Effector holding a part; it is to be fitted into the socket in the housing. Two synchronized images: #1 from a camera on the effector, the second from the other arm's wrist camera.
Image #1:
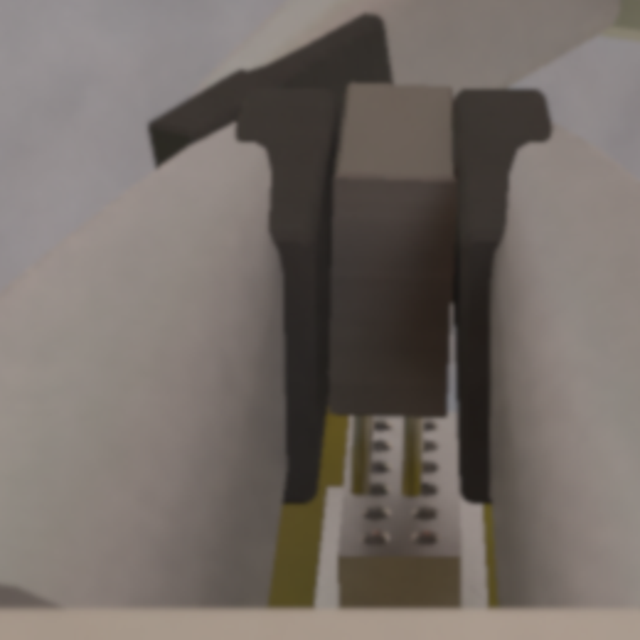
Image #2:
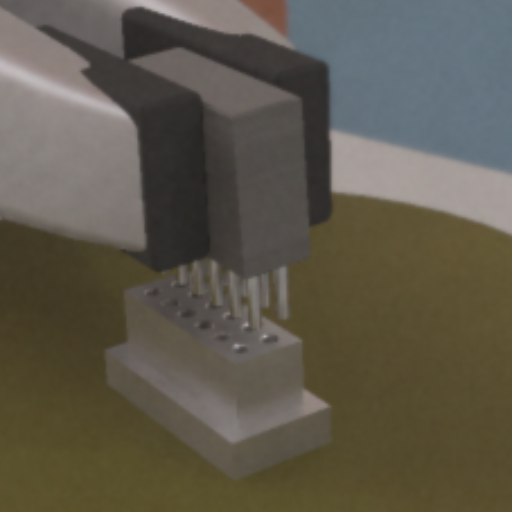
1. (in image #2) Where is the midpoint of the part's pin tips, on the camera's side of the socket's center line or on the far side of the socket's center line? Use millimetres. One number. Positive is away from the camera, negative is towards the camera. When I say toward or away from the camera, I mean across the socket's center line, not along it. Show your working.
Image #2: bottom at (223, 292), socket at (209, 314)
Image #1: bottom at (388, 435), socket at (401, 478)
Let g be the gap along the axis, d the offset away from image #2's camera, and s the offset to the right in image #2
s ≈ 1.5 mm
In image #2 it looks 2.2 mm out along the axis: 0.9 g + 0.44 d = 2.2
In image #1 it looks 3.1 mm out along the axis: 0.89 g - 0.38 d + 0.24 s = 3.1
Solving: g = 2.8 mm, d = -0.7 mm
Answer: -0.7
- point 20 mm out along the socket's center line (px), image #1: (400, 219)
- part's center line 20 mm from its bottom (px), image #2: (207, 114)
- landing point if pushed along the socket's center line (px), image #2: (224, 316)
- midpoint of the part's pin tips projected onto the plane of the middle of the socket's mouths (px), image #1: (388, 470)
